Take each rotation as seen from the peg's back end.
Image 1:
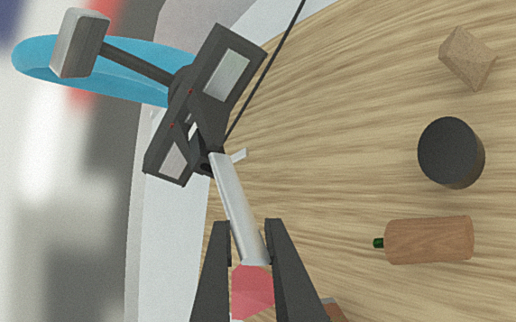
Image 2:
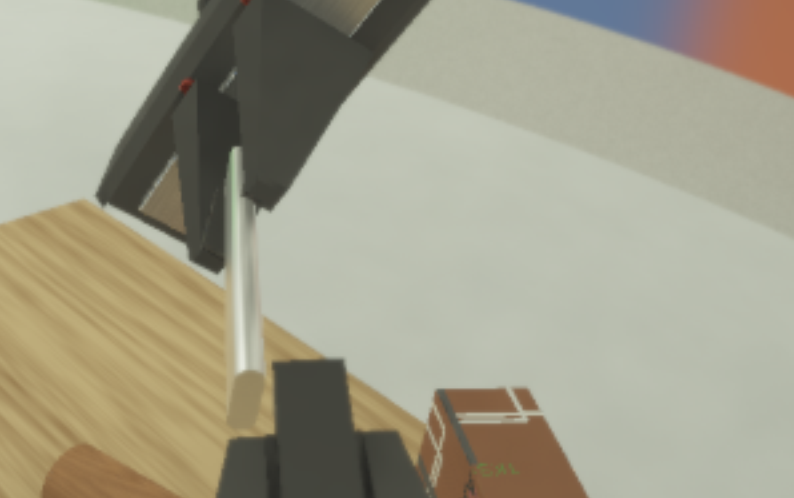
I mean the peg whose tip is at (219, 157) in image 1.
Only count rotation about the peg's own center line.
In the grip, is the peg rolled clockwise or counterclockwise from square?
clockwise
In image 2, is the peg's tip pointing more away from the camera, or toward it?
toward
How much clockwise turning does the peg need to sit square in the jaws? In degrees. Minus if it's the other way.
-22
